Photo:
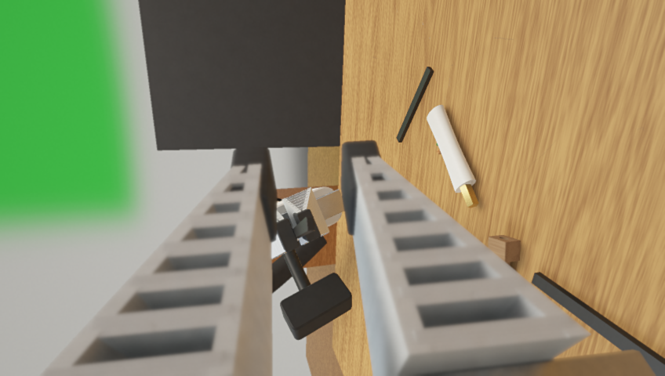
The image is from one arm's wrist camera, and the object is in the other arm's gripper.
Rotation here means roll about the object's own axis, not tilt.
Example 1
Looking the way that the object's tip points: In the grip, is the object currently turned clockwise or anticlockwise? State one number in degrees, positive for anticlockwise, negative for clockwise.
19

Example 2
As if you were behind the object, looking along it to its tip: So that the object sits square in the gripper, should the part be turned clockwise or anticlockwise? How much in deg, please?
19 degrees clockwise

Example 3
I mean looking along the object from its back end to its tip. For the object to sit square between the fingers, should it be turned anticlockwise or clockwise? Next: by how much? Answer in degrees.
19 degrees clockwise

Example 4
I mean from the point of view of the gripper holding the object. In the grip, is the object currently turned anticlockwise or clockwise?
Anticlockwise
